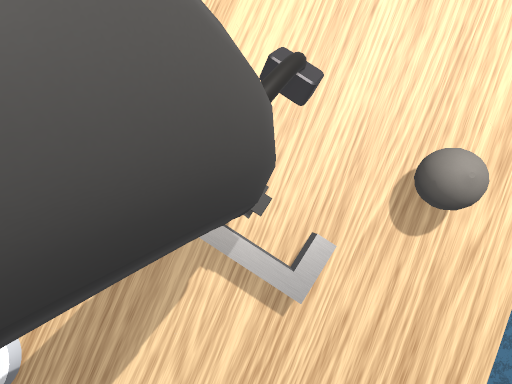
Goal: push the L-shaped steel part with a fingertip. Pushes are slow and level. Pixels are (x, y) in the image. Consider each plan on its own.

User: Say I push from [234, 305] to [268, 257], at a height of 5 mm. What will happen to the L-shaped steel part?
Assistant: It slides along with almost no turn.

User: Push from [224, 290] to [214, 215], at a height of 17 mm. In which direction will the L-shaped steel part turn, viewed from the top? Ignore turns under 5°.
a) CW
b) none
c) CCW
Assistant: a

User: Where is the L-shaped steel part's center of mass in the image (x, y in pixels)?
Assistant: [268, 257]

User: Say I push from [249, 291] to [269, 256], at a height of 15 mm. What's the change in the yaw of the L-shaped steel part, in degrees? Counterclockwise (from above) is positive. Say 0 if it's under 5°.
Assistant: 0

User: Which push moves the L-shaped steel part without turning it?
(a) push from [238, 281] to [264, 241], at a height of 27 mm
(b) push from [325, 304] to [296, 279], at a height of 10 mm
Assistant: (b)
